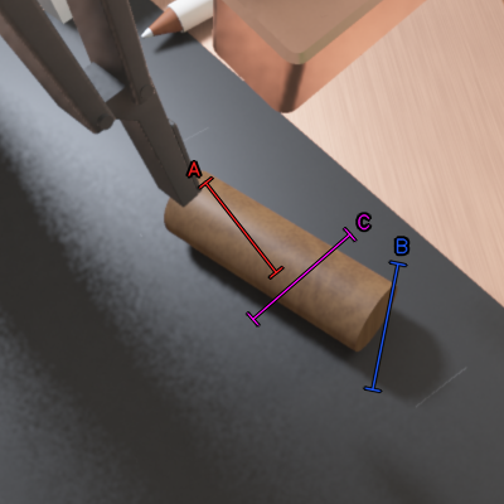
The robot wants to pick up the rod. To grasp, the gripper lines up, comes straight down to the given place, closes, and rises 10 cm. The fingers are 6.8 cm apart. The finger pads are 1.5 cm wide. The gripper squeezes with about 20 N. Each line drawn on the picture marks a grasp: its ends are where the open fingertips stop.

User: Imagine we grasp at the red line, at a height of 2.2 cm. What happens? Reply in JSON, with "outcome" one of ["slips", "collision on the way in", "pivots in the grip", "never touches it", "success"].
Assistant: {"outcome": "collision on the way in"}
